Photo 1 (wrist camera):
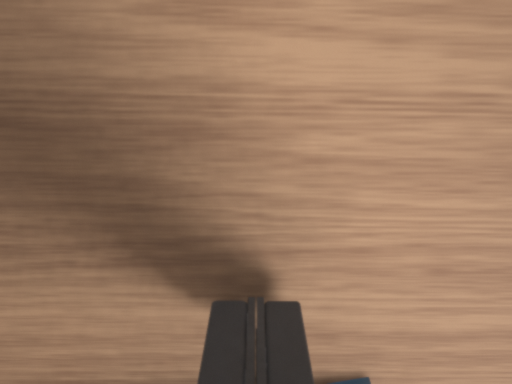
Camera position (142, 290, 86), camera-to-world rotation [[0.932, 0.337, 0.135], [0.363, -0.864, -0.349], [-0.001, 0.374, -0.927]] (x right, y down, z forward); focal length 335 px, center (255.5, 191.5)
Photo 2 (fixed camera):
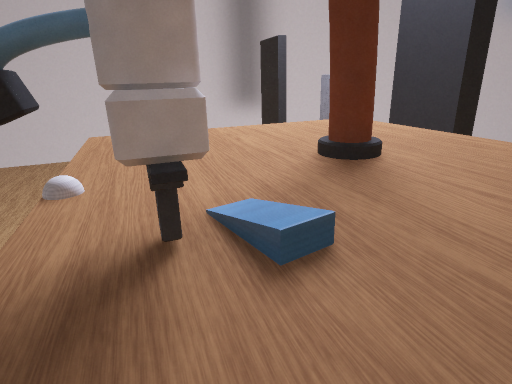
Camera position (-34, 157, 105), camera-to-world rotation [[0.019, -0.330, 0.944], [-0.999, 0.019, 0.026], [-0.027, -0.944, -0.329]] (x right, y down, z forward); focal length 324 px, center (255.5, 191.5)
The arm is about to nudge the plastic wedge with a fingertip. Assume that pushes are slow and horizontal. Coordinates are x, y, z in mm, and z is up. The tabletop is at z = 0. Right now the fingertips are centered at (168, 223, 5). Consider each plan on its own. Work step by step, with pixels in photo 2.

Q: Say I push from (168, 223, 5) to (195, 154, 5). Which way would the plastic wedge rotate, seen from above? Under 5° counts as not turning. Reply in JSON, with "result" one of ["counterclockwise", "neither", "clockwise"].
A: Center of mass: (272, 222)
Path: (170, 233) to (269, 216)
Looking along the push, its line passes 17 mm left of the center of mass.
Pushing on the left turns it clockwise.
Answer: {"result": "clockwise"}

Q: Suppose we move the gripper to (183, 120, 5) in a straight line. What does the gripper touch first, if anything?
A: Path of the gripper's tip: (170, 233) to (316, 222)
Height above the table: 5 mm to 5 mm
After 37 mm, a finger hits the plastic wedge at (228, 217).
Answer: The plastic wedge

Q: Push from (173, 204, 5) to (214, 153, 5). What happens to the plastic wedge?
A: Center of mass: (272, 222)
Path: (198, 230) to (269, 207)
Looking along the push, its line passes 29 mm left of the center of mass.
Pushing on the left turns it clockwise.
Answer: It slides, and turns clockwise by about 50° (seen from above).
